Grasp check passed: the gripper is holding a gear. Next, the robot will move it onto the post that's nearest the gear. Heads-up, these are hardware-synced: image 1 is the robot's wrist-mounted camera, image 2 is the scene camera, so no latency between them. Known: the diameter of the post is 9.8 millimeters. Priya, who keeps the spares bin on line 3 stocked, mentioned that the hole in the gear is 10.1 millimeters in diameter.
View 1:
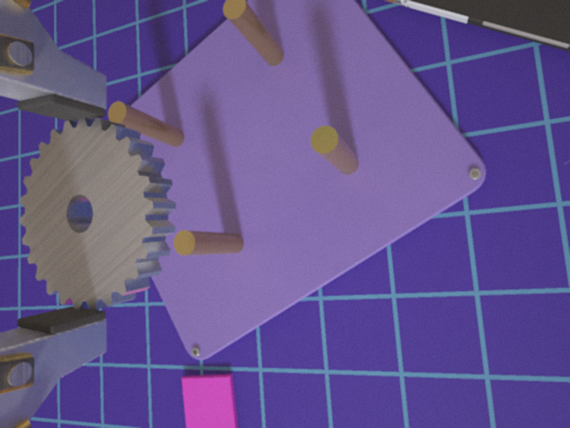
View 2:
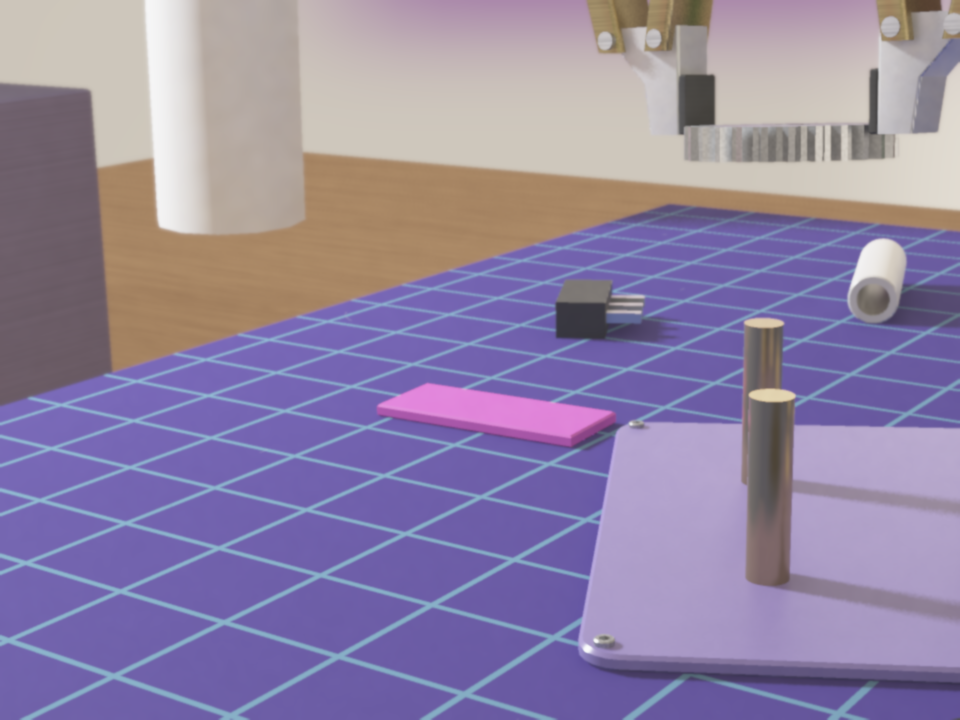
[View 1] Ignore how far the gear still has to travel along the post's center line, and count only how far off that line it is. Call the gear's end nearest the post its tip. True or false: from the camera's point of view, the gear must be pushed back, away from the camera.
True
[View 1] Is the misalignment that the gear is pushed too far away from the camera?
No
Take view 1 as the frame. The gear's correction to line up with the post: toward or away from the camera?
Away
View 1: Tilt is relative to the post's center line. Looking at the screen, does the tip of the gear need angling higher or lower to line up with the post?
Lower
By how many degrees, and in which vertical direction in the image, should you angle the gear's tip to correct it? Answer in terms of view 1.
5° down
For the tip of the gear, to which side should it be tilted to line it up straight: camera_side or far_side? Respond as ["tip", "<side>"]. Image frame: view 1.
["tip", "far_side"]
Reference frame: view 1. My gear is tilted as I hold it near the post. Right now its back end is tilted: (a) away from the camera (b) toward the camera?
a
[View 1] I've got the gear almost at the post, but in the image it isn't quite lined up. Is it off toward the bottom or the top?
top
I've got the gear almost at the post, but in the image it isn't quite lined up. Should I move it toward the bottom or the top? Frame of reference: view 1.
bottom
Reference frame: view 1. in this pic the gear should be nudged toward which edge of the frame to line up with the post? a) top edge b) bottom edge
b
